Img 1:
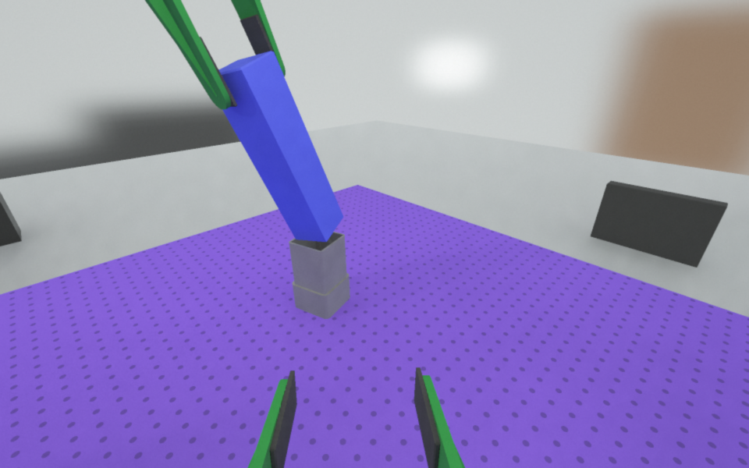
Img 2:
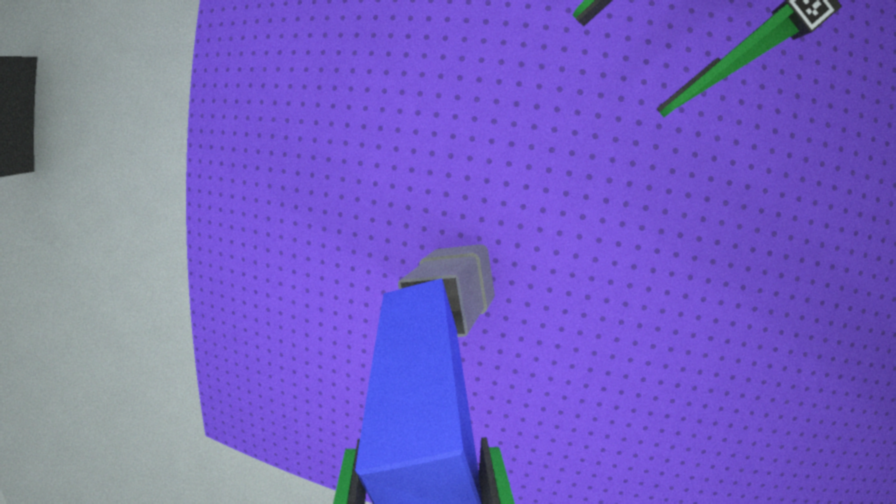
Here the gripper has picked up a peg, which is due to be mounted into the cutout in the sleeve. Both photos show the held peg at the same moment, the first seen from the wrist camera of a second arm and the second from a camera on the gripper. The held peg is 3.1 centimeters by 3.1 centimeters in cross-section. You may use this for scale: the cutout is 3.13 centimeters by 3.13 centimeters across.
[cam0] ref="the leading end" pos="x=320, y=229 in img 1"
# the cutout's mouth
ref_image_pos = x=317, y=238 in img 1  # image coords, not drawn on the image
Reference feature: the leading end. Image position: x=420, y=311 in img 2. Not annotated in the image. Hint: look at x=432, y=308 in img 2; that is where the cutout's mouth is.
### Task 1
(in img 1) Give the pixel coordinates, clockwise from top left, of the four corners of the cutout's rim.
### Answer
x=290, y=241, x=314, y=227, x=343, y=235, x=320, y=251
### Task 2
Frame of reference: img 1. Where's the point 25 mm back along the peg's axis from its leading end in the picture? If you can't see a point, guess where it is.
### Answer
x=308, y=205
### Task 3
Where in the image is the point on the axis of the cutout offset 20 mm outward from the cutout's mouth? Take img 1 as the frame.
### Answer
x=315, y=216
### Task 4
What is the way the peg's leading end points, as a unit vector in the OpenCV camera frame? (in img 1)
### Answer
[0.27, 0.75, 0.61]
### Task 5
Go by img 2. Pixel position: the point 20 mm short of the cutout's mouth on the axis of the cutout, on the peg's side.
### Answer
x=420, y=321
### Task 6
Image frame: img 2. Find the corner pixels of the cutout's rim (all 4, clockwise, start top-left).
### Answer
x=400, y=282, x=455, y=277, x=465, y=333, x=411, y=336
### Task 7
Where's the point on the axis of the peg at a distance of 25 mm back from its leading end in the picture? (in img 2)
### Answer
x=420, y=333
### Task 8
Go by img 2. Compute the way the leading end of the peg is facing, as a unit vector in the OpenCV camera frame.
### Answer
[-0.05, -0.31, 0.95]
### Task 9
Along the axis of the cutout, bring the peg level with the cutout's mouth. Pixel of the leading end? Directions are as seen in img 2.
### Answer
x=425, y=307
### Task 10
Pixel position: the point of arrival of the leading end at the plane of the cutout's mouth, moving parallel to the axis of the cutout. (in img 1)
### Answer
x=321, y=236
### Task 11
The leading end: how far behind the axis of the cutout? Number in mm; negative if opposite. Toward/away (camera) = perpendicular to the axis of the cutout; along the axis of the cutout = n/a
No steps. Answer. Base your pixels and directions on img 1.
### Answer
2.6
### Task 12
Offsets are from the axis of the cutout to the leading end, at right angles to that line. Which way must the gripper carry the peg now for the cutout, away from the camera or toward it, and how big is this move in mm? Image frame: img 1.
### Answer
Toward the camera, 2.6 mm.
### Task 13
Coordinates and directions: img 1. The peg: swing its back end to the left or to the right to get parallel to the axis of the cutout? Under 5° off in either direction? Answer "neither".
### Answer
right
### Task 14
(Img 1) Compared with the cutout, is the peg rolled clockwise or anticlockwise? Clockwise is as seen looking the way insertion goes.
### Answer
anticlockwise
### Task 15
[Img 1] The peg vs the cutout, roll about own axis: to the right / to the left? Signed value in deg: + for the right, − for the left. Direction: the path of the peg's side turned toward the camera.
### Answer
4
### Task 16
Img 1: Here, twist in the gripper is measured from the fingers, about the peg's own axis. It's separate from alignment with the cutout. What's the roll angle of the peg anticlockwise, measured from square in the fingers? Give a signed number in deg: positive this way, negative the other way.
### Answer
15
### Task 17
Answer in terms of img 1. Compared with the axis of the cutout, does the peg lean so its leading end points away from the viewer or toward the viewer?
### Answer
away
